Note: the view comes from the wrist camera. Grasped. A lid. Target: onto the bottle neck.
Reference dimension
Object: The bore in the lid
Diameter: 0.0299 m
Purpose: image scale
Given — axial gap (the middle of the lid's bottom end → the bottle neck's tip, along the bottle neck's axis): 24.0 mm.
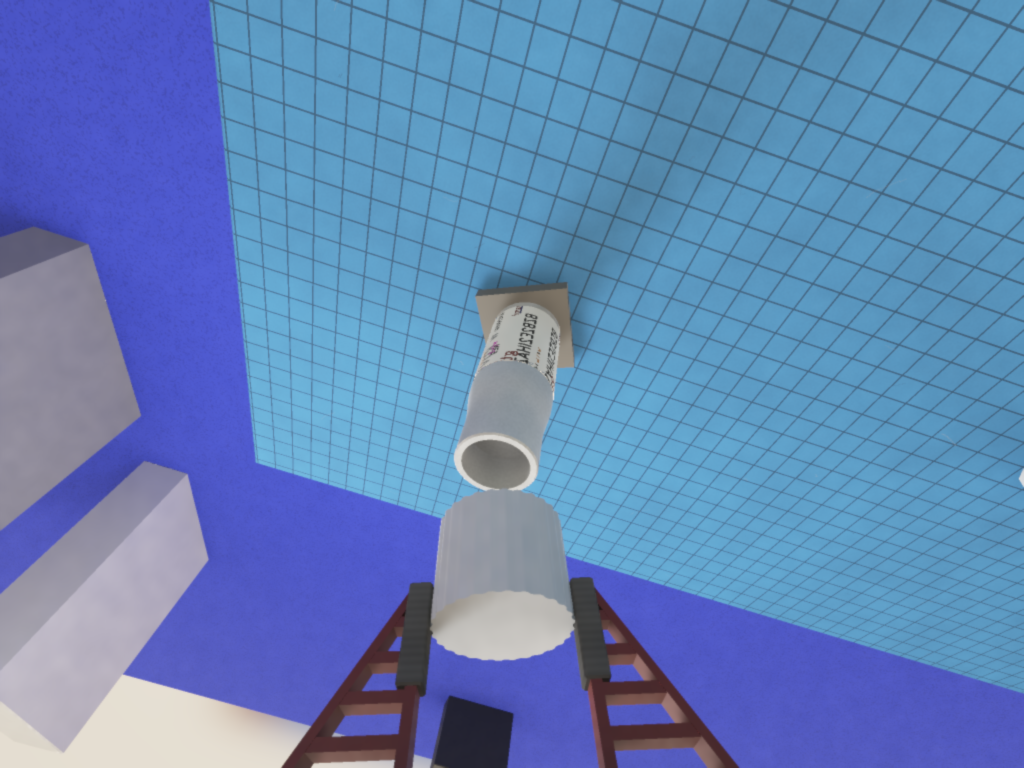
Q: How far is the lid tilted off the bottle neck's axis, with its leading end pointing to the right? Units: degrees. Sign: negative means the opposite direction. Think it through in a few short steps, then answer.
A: Leading end at (500, 528)
20 mm back along its center line: (502, 592)
If it were straight, that would be at (488, 591)
The difference has a component of 13.5 px to the right
At about 3.8 px/mm, that's 13.5 / 3.8 = 3.6 mm
Its rear end leans asin(3.6 / 20) = 10° that way, so its leading end points to the left
Answer: -10
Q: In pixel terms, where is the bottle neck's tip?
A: (495, 465)
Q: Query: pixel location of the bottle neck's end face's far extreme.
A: (490, 491)
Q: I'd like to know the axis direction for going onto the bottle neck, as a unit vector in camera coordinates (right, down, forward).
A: [0.15, -0.59, 0.80]
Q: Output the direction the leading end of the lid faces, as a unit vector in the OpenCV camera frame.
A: [-0.03, -0.60, 0.80]
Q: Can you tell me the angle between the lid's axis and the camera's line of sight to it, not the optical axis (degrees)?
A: 54 deg
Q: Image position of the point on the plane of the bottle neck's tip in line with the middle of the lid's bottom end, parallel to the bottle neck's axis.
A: (512, 469)
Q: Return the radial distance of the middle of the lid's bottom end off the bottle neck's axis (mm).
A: 5.7 mm
